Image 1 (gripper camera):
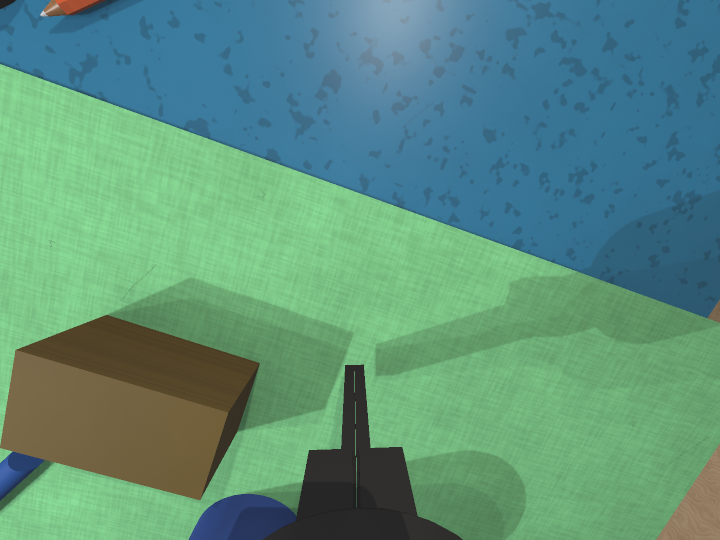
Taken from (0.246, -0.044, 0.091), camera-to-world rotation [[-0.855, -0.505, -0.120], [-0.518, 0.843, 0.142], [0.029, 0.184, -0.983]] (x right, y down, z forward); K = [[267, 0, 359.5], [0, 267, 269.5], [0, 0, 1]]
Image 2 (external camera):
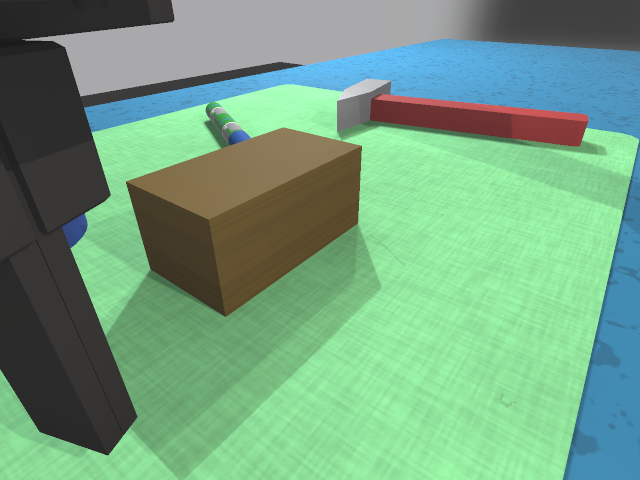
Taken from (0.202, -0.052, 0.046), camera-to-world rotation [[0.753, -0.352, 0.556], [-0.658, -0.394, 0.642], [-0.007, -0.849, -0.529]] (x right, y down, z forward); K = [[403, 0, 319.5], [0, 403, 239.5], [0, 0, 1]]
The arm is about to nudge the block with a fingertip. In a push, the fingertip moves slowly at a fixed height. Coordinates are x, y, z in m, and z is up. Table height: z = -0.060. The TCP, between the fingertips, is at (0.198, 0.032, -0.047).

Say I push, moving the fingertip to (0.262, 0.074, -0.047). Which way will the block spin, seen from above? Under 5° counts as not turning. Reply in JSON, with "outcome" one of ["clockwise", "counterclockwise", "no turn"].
{"outcome": "no turn"}
